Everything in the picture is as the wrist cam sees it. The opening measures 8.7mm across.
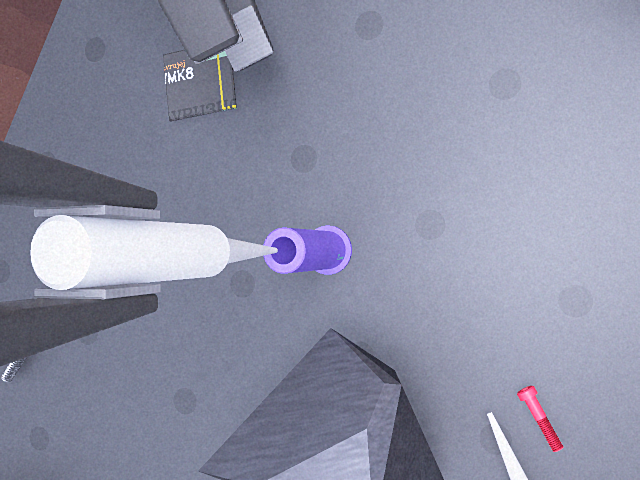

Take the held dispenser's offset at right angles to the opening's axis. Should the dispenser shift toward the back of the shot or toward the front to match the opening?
Toward the front
